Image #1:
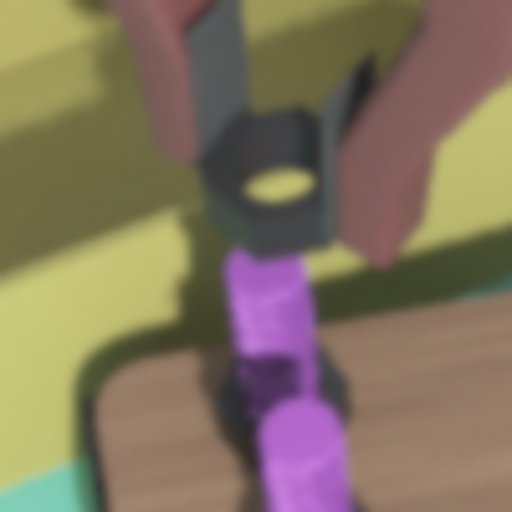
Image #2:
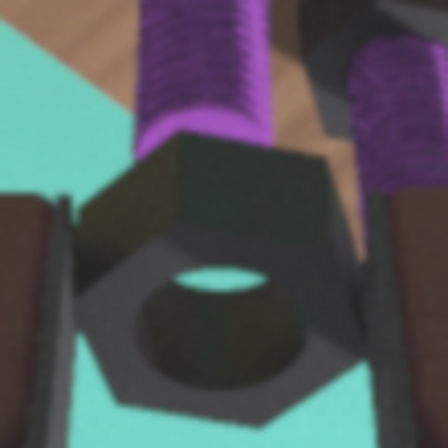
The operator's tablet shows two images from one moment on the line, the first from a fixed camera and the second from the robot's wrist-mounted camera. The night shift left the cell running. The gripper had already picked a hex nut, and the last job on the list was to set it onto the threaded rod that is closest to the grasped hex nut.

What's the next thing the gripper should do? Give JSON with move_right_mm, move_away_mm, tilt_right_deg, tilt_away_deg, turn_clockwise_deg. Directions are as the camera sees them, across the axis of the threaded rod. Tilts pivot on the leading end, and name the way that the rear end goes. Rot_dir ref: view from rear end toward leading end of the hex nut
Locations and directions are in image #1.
{"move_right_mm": -2.9, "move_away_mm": -1.5, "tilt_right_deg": 1, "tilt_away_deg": 0, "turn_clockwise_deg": 0}
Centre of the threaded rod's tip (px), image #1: [265, 266]
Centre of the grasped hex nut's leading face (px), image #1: [282, 206]
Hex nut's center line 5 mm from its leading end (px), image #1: [279, 181]
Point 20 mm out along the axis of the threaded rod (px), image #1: [253, 168]
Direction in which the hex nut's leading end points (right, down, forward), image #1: [0.05, 0.58, 0.82]
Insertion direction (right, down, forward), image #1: [0.04, 0.57, 0.82]
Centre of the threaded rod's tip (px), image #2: [202, 160]
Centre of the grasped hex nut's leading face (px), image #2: [220, 230]
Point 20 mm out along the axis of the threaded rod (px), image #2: [202, 387]
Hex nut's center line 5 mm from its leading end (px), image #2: [220, 289]
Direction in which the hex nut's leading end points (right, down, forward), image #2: [0.01, -0.60, 0.80]
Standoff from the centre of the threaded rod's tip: 10.0 mm
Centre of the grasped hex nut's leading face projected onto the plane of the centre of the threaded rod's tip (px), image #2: [219, 126]
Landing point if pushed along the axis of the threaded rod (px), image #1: [287, 253]
